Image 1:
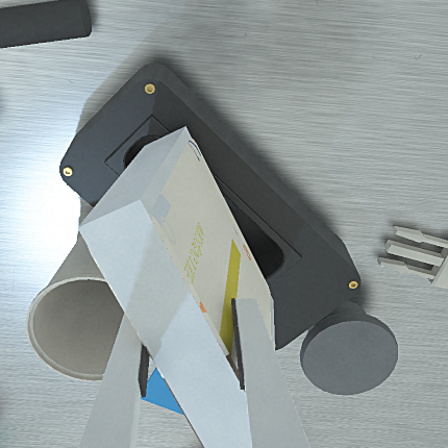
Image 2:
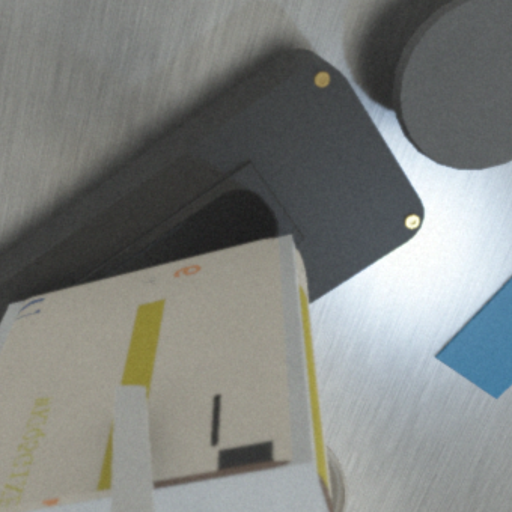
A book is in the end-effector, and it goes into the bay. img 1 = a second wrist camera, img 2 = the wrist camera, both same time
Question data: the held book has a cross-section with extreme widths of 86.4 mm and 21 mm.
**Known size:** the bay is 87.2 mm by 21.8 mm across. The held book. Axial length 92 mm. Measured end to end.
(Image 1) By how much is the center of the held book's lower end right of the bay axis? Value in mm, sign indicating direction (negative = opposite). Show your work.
Leading end at [211, 226], bay at [207, 212]
Gap along the axis ≈ 7.8 mm
Pushed straight in, it lands at [211, 218]
Its miss has a component of 3.4 px right
Scale that way ≈ 2.3 px/mm
Offset = 3.4 / 2.3 = 1.5 mm
Answer: 1.5
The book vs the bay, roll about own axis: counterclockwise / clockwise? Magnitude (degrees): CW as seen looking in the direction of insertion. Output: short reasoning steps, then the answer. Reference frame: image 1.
Across its leading end, its midline runs from [191, 235] to [231, 217]
Matched to the bay, that would run from [195, 240] to [227, 212]
So it's rolled about 18° clockwise
Answer: 18° clockwise
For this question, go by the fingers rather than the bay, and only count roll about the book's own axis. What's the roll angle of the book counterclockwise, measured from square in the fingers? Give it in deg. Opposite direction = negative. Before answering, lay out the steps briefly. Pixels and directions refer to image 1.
Across its leading end, its midline runs from [191, 235] to [231, 217]
Square in the fingers, that would run from [189, 227] to [234, 225]
So it's rolled about 21° counterclockwise
Answer: 21
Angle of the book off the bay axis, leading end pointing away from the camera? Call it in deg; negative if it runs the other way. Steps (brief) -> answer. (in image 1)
If it were straight, the book would be seen about 28° from end-on
It's seen about 22° from end-on
Its back end leans 28 - 22 = 6° closer to the camera, so its leading end points farther from the camera
Answer: 6
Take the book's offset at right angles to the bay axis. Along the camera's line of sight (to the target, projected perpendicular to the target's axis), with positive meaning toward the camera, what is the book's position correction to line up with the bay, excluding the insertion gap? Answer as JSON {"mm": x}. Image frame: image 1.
{"mm": 2.8}
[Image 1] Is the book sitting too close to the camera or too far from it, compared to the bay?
Too far
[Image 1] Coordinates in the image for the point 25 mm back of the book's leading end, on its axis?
[206, 250]
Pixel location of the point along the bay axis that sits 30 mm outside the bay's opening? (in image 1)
[209, 247]
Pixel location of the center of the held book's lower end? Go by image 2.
[155, 298]
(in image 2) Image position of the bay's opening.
[145, 291]
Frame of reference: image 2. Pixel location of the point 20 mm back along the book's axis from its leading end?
[148, 335]
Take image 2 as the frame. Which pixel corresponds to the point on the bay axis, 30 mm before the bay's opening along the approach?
[147, 337]
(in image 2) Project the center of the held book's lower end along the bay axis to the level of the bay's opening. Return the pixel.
[155, 287]
